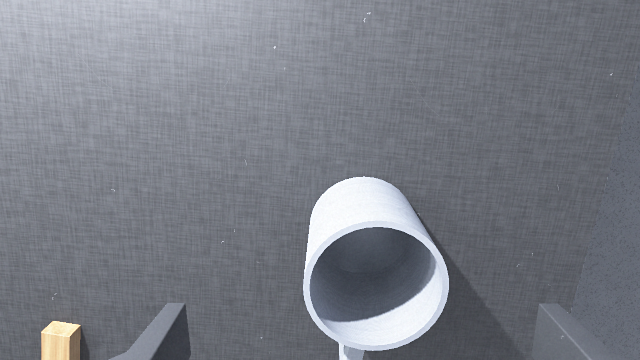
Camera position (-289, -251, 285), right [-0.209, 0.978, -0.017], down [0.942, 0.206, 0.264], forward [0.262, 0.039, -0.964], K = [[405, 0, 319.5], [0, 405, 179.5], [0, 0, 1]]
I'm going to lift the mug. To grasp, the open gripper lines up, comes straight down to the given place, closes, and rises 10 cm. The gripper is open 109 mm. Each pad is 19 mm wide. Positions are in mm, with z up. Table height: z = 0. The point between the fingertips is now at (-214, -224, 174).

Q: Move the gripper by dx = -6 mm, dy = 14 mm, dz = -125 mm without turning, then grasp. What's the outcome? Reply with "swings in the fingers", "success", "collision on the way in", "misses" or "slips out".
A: slips out

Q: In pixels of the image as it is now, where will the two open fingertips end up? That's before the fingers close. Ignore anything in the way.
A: (280, 199) and (459, 198)

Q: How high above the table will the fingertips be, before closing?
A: 49 mm

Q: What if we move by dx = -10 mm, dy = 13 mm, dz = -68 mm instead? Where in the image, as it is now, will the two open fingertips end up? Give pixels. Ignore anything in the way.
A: (264, 228) and (495, 227)
